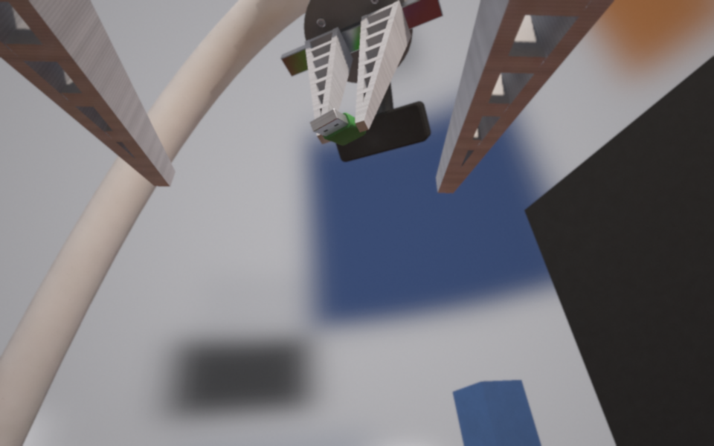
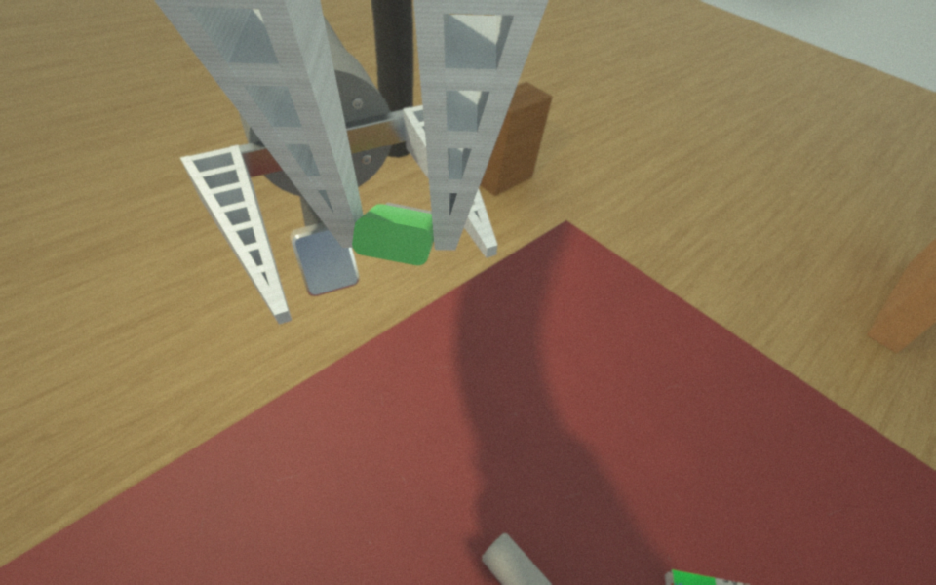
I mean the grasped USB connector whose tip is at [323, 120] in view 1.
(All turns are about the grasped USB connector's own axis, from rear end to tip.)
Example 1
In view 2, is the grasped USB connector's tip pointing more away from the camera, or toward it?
Away

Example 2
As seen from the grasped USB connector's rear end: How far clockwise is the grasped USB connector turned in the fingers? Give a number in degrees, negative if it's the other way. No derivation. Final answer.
10

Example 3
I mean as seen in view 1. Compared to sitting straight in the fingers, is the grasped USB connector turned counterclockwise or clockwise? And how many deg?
Counterclockwise, 10 degrees

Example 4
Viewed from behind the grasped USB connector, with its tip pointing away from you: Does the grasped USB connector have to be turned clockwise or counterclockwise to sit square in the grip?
Counterclockwise

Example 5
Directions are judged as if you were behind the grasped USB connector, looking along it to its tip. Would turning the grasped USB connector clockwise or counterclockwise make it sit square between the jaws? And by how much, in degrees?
Counterclockwise, 10 degrees
